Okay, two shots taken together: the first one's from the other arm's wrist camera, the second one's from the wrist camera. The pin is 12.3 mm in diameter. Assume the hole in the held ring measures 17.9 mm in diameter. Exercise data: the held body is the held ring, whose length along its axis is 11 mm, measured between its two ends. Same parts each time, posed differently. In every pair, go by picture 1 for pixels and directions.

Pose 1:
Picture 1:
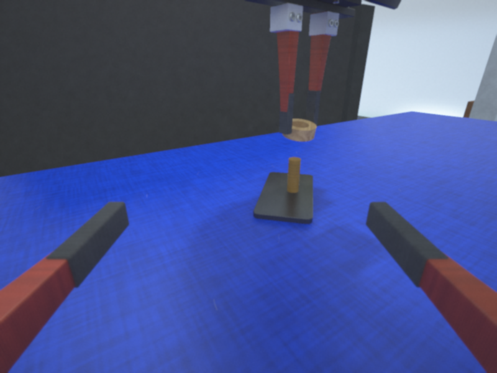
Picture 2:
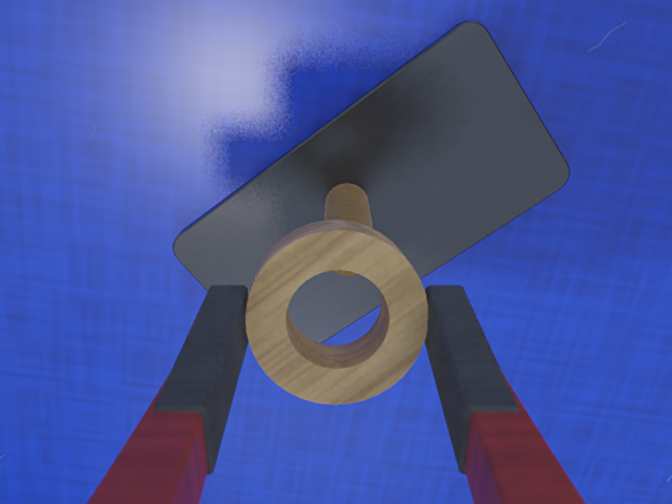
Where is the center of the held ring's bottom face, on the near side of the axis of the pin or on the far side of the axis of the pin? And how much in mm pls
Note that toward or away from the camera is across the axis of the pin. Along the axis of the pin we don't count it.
Far side, 3.0 mm

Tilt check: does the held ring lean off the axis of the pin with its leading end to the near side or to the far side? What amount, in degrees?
Far side, 9°

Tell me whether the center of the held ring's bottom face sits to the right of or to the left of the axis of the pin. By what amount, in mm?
Right, 1.5 mm
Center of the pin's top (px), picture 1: [294, 158]
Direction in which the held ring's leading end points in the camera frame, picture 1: [-0.06, 0.83, 0.55]

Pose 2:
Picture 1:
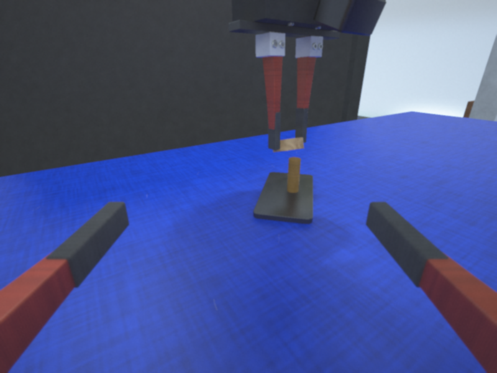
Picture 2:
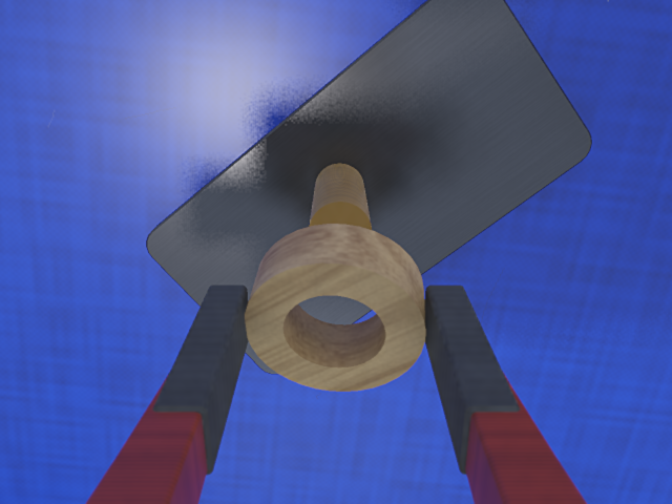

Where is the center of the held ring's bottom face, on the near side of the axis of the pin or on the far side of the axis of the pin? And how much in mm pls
Far side, 6.4 mm

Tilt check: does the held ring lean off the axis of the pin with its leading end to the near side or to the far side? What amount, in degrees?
Near side, 16°

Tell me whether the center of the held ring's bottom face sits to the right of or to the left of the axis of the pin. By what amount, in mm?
Left, 6.9 mm
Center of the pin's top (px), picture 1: [294, 158]
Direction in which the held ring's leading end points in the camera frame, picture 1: [0.13, 0.98, 0.13]
